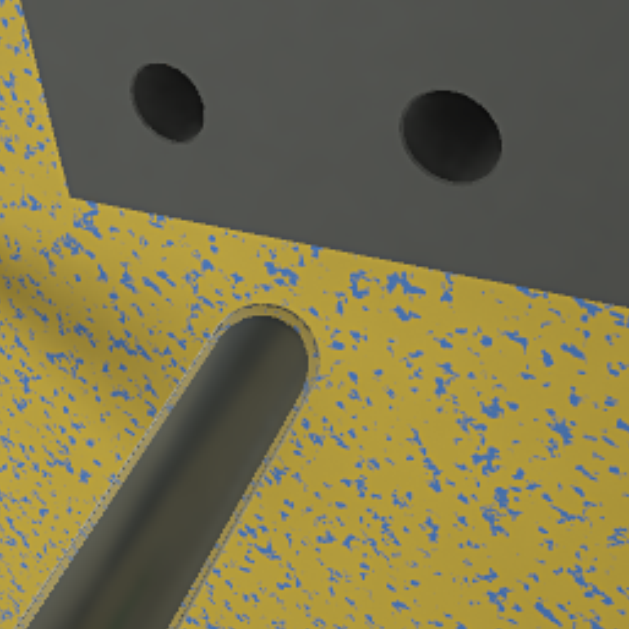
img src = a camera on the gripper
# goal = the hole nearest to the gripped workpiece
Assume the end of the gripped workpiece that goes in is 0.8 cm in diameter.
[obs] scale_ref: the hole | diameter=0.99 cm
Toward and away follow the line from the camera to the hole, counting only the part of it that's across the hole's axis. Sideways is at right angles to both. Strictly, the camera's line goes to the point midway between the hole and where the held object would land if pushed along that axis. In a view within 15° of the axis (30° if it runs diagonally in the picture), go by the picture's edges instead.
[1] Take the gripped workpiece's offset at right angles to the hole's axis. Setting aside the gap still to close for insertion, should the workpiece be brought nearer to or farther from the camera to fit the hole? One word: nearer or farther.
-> farther
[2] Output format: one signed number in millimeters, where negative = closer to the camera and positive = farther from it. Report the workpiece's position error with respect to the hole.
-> -3.9
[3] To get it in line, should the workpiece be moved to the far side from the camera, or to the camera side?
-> To the far side from the camera, 3.9 mm.
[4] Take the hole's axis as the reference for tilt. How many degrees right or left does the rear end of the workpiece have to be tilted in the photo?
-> 8° left.
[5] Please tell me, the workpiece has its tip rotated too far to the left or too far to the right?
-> Too far to the left.
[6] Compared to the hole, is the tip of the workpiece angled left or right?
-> Left.
